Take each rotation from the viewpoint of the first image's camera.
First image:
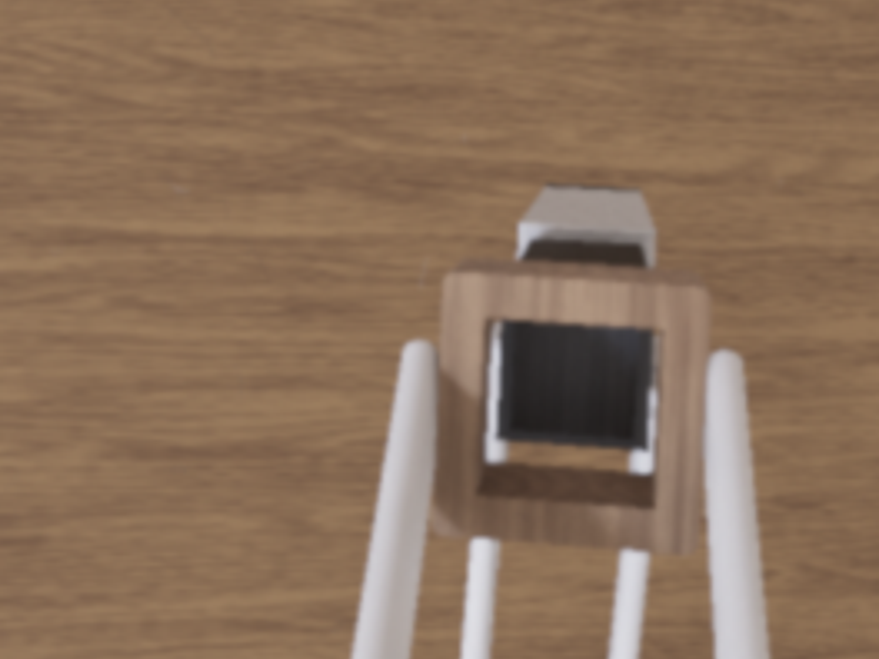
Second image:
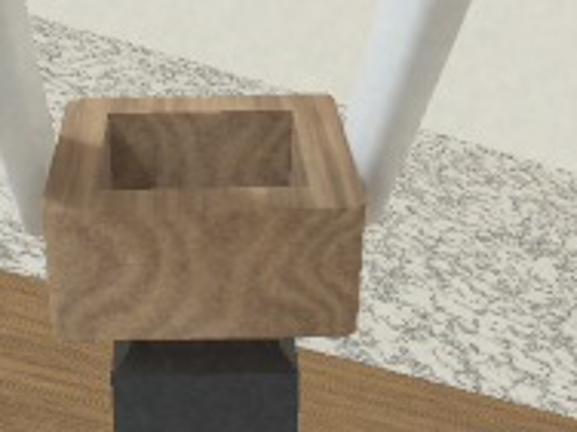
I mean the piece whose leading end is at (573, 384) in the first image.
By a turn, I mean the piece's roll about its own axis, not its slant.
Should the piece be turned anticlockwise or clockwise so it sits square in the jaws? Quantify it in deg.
anticlockwise, 2°
